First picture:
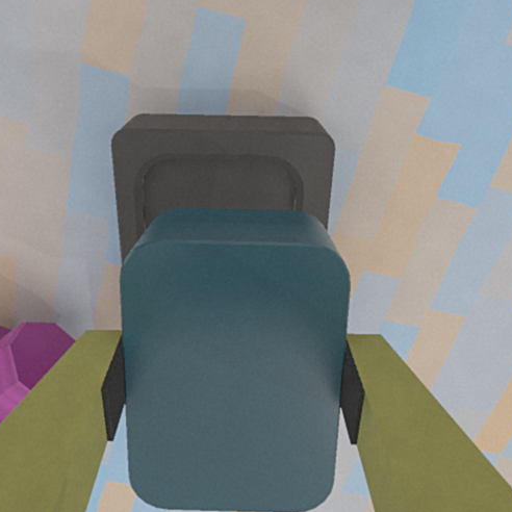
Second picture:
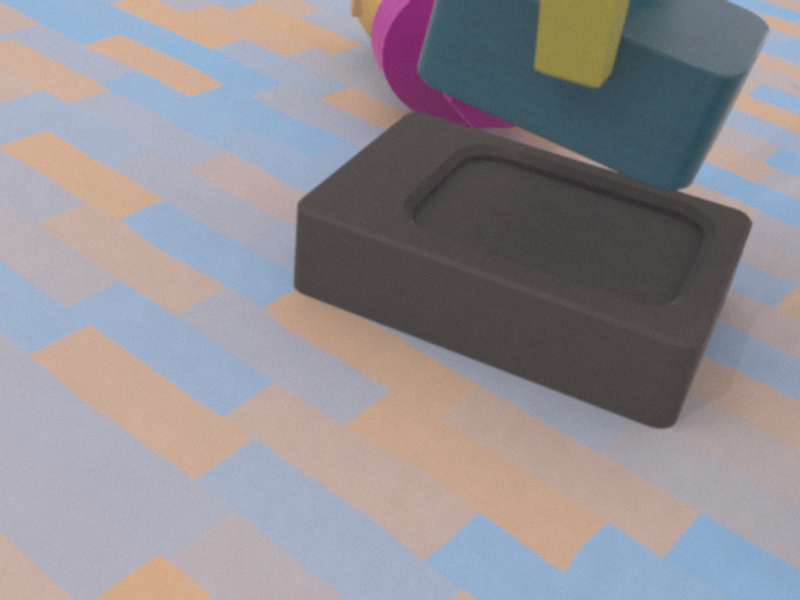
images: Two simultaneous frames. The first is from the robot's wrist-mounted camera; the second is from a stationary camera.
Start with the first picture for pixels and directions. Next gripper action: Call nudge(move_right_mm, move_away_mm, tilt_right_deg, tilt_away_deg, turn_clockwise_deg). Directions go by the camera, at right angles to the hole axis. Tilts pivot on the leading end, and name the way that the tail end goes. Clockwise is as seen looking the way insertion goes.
nudge(-5.4, -1.9, 1, 8, 0)
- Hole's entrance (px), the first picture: [218, 259]
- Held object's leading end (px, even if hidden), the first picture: [235, 326]
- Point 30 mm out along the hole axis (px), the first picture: [213, 319]
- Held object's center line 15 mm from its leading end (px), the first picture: [234, 361]
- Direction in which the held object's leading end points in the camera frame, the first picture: [0.01, -0.24, 0.97]
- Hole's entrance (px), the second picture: [561, 216]
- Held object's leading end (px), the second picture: [571, 101]
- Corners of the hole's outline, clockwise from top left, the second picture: [397, 216], [475, 141], [715, 215], [670, 310]
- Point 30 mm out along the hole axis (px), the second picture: [589, 93]
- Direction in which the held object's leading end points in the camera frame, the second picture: [-0.23, 0.76, 0.61]
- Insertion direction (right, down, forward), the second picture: [-0.10, 0.81, 0.58]
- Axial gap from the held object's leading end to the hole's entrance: 2.96 cm
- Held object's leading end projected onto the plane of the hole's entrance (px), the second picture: [545, 223]
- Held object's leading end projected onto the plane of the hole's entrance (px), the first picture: [236, 265]

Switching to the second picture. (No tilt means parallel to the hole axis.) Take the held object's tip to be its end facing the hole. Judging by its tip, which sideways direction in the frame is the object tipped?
Left

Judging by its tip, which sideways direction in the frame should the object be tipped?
Right

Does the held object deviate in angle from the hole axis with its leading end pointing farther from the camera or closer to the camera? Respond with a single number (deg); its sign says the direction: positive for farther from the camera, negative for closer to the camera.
0.9
